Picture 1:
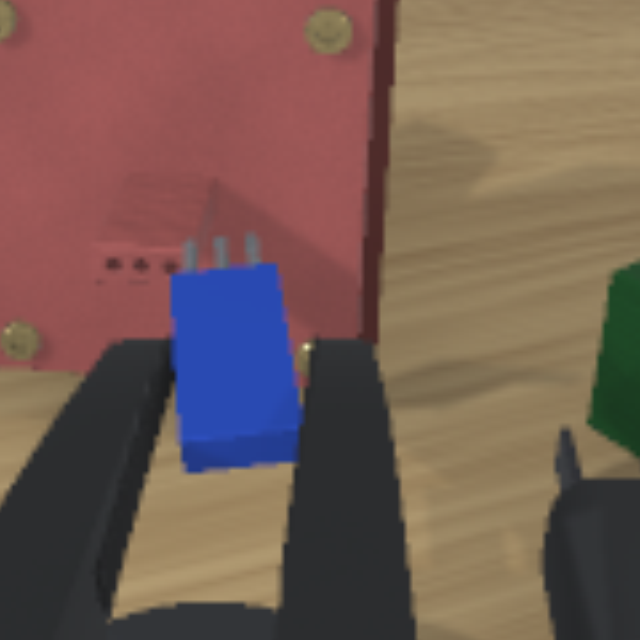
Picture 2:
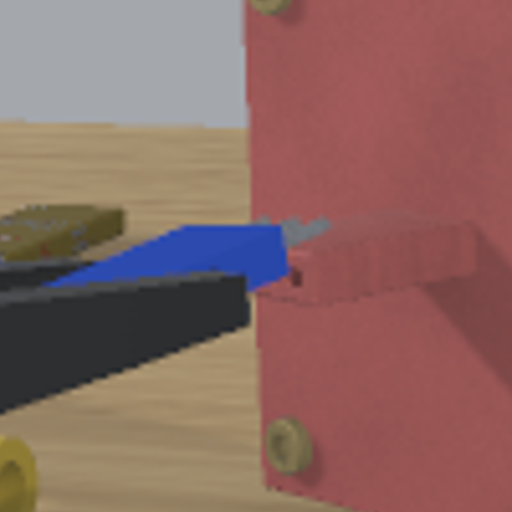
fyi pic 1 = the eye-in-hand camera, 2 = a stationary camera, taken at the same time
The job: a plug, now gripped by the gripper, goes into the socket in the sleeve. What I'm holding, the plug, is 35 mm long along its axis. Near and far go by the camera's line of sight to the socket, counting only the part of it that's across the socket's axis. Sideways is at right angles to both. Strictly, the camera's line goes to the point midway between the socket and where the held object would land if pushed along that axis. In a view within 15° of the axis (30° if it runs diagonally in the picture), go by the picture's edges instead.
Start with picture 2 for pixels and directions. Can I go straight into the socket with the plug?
Not yet. Swing the plug's back end 9° up in the image and 9° away from the camera, pivoting on its tip. Turn it 4° clockwise, as seen from its back end. Move the plug 4 mm down in the image and 12 mm away from the camera. Then push it straight in.
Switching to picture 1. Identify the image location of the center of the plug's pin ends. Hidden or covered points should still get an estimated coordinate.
(220, 240)
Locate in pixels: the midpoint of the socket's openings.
(141, 267)
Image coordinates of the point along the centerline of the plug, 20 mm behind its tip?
(232, 351)
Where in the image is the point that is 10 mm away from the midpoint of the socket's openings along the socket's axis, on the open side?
(125, 309)
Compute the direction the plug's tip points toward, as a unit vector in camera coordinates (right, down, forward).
[-0.18, -0.60, 0.77]
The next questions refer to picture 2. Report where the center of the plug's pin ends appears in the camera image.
(295, 223)
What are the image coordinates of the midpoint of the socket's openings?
(271, 273)
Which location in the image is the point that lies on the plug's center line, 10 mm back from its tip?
(227, 253)
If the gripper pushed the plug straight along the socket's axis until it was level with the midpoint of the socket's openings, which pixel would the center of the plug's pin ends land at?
(339, 215)
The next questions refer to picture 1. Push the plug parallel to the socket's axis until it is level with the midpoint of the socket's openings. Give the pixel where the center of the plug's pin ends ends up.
(226, 220)
